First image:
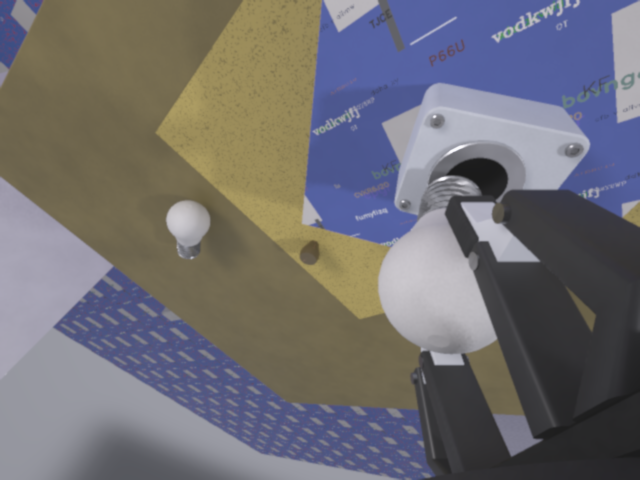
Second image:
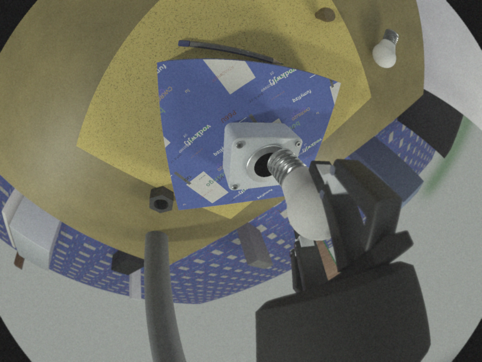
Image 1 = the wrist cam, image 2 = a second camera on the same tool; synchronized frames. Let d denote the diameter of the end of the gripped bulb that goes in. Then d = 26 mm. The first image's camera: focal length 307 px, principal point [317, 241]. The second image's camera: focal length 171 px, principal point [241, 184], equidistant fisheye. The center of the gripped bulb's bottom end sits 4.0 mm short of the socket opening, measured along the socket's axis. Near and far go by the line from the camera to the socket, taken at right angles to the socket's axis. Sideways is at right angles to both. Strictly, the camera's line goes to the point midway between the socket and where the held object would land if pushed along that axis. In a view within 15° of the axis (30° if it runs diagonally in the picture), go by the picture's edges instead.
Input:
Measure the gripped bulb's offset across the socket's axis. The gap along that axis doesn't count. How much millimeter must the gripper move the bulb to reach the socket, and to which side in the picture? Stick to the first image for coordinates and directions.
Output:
10.1 mm to the right
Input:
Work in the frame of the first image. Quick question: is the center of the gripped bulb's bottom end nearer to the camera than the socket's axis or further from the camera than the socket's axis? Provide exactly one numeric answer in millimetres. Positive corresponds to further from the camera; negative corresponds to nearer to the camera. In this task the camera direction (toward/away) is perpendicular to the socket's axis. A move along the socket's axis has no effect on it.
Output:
3.2
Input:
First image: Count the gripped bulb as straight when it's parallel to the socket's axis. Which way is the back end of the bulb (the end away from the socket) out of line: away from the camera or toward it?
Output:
Toward it
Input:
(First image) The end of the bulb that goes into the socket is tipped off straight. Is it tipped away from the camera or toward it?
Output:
away
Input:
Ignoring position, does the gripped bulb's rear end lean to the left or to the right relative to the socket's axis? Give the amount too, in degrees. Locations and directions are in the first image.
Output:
4° left
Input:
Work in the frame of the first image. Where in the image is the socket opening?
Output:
[474, 184]
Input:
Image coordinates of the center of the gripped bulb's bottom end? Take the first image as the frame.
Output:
[450, 199]
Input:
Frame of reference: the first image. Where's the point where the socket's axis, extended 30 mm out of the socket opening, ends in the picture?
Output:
[481, 227]
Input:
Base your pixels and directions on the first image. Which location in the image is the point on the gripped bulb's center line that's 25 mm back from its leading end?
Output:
[447, 233]
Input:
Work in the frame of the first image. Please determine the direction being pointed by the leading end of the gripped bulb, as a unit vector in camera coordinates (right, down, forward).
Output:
[0.34, -0.65, 0.68]
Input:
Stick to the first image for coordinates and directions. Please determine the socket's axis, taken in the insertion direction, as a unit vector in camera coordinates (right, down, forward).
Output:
[0.26, -0.67, 0.70]
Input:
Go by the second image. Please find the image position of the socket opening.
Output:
[268, 165]
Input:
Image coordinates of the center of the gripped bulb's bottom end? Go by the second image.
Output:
[279, 160]
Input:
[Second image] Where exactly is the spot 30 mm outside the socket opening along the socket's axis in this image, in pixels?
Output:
[283, 189]
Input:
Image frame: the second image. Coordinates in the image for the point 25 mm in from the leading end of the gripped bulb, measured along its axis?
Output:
[296, 179]
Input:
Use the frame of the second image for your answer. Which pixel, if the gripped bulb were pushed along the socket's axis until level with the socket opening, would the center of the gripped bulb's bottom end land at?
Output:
[278, 157]
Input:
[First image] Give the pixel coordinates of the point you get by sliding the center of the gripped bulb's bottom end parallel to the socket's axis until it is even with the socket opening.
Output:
[450, 194]
